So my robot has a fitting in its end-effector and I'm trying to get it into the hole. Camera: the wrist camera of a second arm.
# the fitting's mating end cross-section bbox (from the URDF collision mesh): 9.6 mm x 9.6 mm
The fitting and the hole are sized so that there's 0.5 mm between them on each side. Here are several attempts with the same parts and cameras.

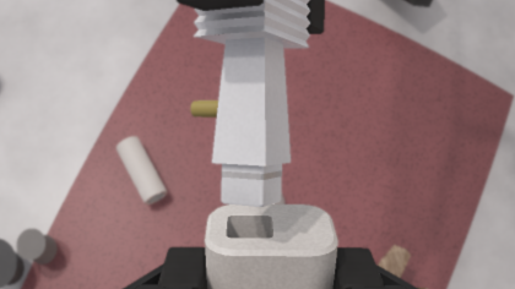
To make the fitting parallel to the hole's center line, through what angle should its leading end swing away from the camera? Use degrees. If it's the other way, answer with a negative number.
18
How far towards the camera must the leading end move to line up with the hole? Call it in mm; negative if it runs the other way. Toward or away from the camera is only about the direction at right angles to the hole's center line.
-7
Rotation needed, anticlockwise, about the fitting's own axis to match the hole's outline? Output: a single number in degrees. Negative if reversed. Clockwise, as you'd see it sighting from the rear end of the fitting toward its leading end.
28
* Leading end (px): (251, 202)
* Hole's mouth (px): (249, 226)
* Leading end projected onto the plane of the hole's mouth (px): (251, 241)
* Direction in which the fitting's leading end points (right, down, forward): [-0.02, 0.96, 0.29]

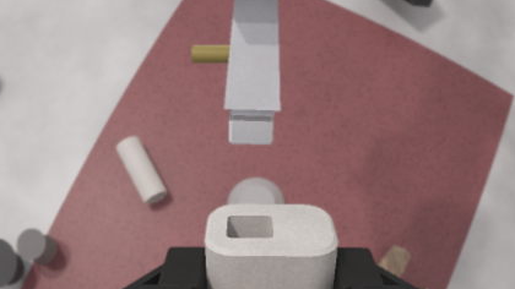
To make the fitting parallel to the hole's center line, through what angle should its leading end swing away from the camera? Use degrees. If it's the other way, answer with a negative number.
2
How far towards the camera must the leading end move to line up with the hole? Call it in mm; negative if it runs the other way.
10
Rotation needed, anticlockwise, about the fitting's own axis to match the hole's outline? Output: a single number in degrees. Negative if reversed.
-1
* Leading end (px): (250, 137)
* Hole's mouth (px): (249, 226)
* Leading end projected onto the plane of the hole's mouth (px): (250, 206)
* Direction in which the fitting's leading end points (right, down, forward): [-0.04, 0.84, 0.54]

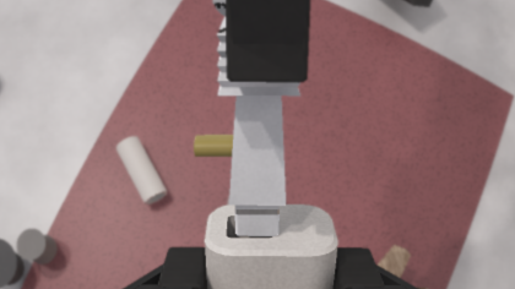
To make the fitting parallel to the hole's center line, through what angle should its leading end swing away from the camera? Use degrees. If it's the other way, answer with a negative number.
0
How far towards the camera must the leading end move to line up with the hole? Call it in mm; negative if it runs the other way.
0
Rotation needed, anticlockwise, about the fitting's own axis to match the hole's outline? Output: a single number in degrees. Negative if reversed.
0
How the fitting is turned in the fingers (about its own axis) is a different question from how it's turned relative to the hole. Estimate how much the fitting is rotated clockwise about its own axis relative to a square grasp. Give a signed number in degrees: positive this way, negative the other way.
0
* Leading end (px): (256, 226)
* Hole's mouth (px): (249, 226)
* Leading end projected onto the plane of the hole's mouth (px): (256, 226)
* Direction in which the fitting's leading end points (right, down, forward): [-0.01, 0.83, 0.56]
